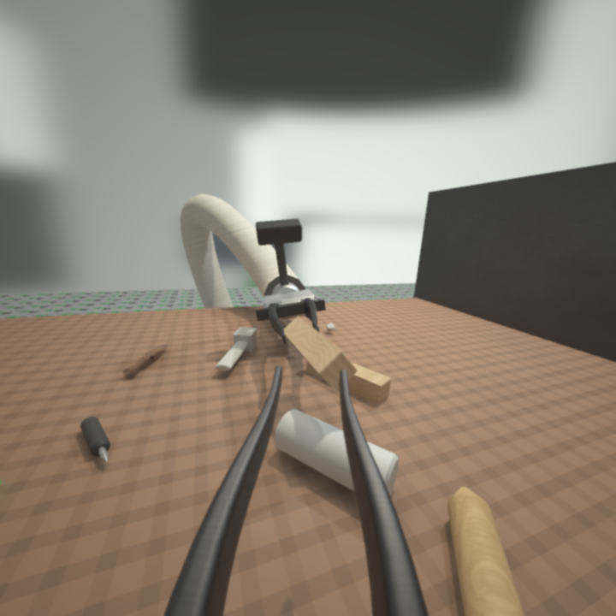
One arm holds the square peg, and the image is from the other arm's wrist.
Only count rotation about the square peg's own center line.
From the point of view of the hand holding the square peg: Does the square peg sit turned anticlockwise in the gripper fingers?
No
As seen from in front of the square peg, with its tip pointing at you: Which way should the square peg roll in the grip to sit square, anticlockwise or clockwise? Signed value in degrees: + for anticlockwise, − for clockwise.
-32
